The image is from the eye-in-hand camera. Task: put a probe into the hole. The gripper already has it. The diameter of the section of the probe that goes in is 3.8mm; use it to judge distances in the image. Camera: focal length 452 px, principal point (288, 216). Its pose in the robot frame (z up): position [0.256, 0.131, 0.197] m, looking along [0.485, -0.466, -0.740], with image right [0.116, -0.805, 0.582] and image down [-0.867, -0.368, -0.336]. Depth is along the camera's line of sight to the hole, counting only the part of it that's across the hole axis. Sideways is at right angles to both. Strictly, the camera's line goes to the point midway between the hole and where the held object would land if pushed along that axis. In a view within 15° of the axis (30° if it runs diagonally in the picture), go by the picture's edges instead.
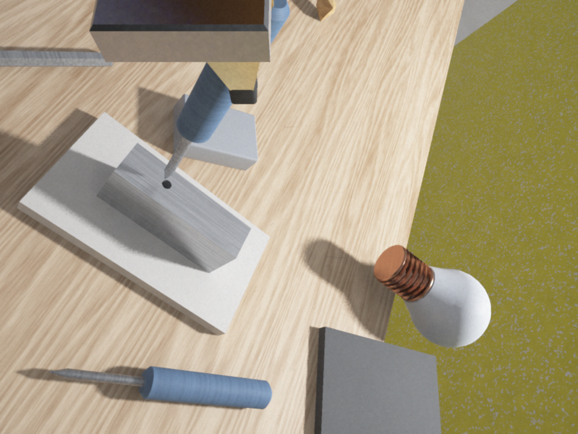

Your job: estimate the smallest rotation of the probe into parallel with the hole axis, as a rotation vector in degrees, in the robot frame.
[7, -2, 0]
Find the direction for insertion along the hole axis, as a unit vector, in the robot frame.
[0.00, 0.00, -1.00]
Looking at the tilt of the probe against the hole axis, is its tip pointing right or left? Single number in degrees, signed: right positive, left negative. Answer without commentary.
7.1
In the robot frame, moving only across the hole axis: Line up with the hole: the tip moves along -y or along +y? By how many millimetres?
-y, 2.5 mm
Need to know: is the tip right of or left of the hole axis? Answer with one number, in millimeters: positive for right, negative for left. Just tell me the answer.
-2.2
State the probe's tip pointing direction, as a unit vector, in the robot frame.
[-0.03, -0.12, -0.99]
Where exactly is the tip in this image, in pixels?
(165, 178)
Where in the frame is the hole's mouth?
(166, 184)
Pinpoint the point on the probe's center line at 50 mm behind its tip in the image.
(207, 104)
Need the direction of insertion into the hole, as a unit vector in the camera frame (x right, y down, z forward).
[-0.58, 0.34, 0.74]
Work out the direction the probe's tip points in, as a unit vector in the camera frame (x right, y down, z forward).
[-0.49, 0.41, 0.77]
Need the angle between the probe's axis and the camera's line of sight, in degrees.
33.1°
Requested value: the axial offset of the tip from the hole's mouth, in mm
4.6 mm
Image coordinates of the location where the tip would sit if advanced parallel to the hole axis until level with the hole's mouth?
(160, 182)
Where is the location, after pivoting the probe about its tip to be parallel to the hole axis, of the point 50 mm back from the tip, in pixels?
(223, 116)
